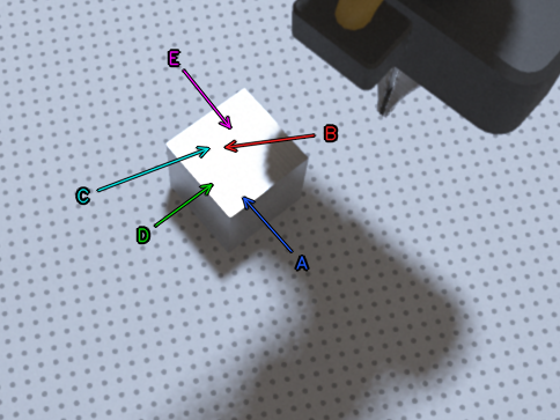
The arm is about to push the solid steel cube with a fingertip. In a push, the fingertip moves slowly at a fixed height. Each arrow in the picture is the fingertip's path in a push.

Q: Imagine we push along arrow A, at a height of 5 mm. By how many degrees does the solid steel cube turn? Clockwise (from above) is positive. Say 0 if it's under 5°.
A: 0
